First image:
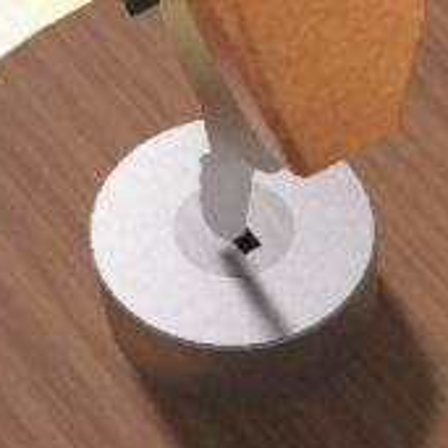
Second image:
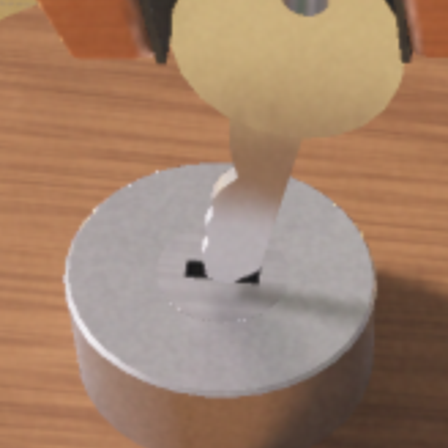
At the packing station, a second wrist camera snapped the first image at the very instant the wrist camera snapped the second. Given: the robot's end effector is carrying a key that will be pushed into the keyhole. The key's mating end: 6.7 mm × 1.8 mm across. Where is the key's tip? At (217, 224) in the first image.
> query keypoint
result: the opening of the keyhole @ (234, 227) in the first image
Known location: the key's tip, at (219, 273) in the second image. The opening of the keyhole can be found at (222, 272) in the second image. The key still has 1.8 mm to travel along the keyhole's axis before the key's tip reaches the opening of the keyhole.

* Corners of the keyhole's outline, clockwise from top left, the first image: (205, 209), (223, 199), (263, 245), (244, 256)
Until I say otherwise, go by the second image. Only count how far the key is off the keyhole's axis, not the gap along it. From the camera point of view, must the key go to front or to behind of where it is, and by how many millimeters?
To behind, 1.9 mm
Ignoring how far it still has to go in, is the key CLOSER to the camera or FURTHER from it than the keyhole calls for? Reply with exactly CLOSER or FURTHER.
CLOSER
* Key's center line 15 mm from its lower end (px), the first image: (225, 151)
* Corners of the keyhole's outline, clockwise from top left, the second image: (186, 259), (261, 266), (258, 284), (184, 277)
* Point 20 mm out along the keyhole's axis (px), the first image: (217, 92)
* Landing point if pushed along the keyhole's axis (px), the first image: (218, 235)
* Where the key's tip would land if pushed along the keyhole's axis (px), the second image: (220, 286)
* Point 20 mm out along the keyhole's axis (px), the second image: (213, 115)
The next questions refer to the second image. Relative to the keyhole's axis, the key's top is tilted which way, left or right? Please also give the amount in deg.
13° right
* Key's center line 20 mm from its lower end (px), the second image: (264, 124)
